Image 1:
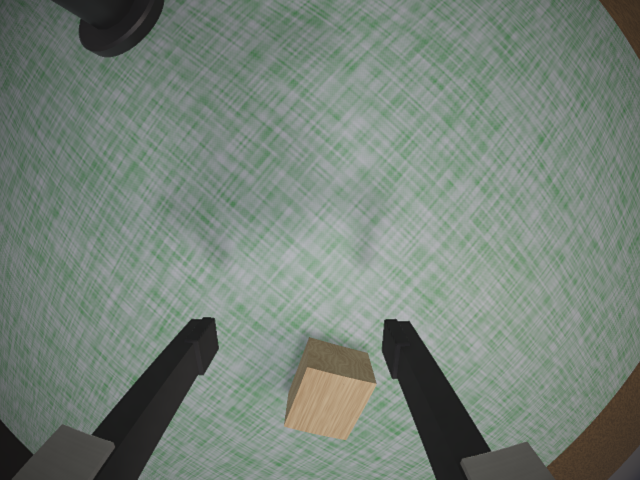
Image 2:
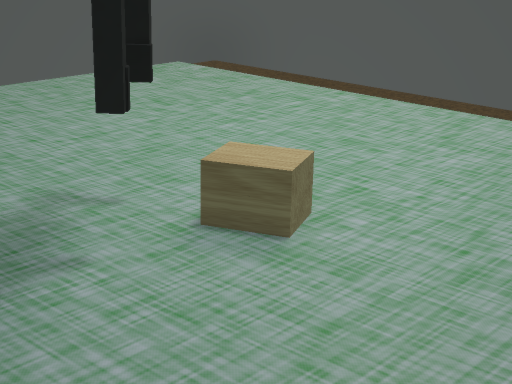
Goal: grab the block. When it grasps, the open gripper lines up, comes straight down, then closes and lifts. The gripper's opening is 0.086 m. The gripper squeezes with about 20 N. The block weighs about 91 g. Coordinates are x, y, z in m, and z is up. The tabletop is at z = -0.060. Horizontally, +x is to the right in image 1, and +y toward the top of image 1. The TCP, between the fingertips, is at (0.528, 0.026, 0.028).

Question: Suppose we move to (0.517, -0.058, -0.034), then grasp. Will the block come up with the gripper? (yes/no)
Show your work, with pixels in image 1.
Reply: Open fingertips: (240, 387) and (346, 390)
Their height above the table: 0.026 m
Way in: a finger hits the block at (349, 396).
Answer: no

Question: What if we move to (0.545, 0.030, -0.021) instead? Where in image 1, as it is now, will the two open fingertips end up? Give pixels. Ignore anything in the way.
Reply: (263, 295) and (393, 294)

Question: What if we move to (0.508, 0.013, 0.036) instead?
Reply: (182, 357) and (345, 365)
